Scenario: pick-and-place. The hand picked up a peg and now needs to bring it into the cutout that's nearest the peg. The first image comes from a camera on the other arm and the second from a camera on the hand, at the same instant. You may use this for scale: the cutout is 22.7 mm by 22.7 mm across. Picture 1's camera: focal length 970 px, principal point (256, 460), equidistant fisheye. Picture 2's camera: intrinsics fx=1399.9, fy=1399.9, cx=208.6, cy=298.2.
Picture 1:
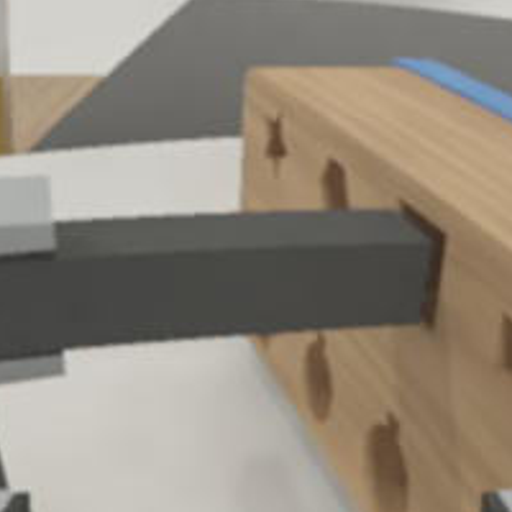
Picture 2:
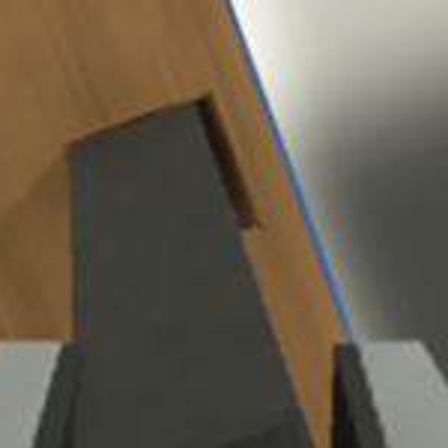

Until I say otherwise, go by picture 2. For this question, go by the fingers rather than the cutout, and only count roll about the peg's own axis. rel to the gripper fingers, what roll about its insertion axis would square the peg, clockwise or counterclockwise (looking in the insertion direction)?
clockwise
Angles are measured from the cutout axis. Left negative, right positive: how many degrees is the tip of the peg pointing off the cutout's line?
-2°
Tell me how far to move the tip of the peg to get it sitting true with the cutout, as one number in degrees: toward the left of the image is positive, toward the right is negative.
-2°
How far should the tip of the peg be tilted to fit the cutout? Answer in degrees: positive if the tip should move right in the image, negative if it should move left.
+2°
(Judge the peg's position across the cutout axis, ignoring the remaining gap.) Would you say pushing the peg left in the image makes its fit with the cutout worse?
Yes
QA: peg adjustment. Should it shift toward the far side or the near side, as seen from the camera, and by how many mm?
Far side, 2 mm
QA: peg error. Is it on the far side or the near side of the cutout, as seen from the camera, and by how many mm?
Near side, 2 mm
